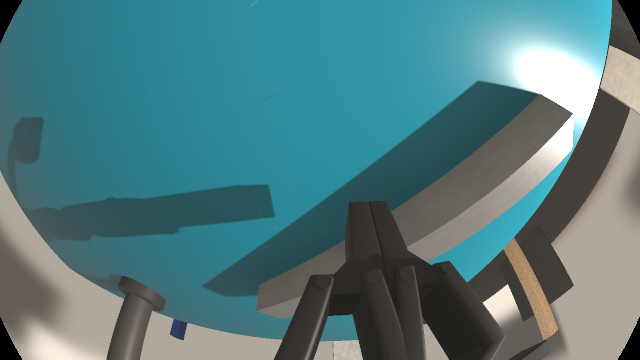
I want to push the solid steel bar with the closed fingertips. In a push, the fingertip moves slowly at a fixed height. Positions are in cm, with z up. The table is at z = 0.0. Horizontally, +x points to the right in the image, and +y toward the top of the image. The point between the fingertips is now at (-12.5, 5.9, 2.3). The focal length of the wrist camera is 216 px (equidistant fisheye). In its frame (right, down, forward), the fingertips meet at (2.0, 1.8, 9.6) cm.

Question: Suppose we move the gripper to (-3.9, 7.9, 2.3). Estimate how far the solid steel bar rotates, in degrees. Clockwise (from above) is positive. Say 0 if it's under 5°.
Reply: 11

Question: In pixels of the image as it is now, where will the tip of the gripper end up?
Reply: (514, 180)

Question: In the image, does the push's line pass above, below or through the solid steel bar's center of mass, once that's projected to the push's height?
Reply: Above it

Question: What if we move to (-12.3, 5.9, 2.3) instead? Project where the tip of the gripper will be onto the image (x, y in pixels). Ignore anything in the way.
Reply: (369, 219)

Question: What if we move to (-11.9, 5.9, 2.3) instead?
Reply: (376, 219)

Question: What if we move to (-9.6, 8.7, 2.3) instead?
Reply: (440, 168)

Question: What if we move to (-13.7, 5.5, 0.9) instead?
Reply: (335, 204)

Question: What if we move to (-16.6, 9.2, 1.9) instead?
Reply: (262, 153)
